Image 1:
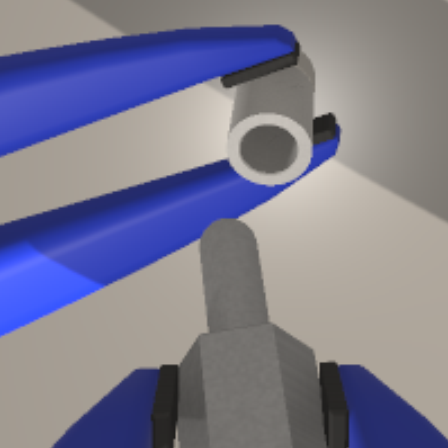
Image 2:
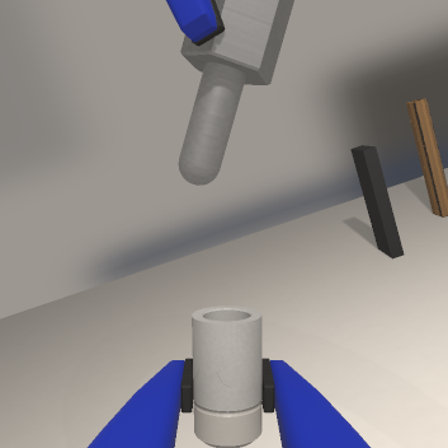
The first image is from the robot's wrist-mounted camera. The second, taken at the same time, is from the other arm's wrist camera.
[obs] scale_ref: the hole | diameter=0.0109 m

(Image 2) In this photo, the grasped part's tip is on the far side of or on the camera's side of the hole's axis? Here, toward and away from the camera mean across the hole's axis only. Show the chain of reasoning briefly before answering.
Image 2: leading end at [193, 184], hole at [226, 314]
Image 1: leading end at [225, 224], hole at [269, 150]
Let g be the gap along the axis, d the offset away from image 2's camera, and s the offset to the right in image 2
s ≈ -6.8 mm
In image 2 it looks 27.8 mm out along the axis: 0.97 g + 0.26 d + 0.01 s = 27.8
In image 1 it looks -5.7 mm across the axis (right is positive): 0.85 d + 0.52 s = -5.7
Solving: g = 29.4 mm, d = -2.5 mm
Answer: Camera's side

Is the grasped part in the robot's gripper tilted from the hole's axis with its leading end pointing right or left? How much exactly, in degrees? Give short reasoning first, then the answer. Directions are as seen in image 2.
Leading end at [193, 184]
30 mm back along its center line: [232, 46]
If it were straight, that would be at [190, 37]
The difference has a component of 41.7 px right
At about 4.8 px/mm, that's 41.7 / 4.8 = 8.7 mm
Its rear end leans asin(8.7 / 30) = 17° that way, so its leading end points left
Answer: 17° left

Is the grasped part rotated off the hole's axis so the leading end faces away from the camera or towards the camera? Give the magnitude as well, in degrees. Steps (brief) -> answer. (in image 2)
If it were straight, the grasped part would be seen about 88° from end-on
It's seen about 92° from end-on
Its rear end leans 92 - 88 = 4° away from the camera, so its leading end points towards the camera
Answer: 4° towards
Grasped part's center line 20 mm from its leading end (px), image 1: [239, 330]
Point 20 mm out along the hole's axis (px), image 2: [225, 226]
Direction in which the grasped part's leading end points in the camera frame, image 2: [-0.28, 0.96, 0.08]
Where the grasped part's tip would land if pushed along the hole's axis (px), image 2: [196, 317]
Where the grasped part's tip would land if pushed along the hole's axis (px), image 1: [240, 126]

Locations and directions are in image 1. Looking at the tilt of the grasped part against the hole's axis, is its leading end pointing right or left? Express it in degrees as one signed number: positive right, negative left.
-12

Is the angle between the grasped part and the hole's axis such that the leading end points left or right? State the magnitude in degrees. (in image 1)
12° left
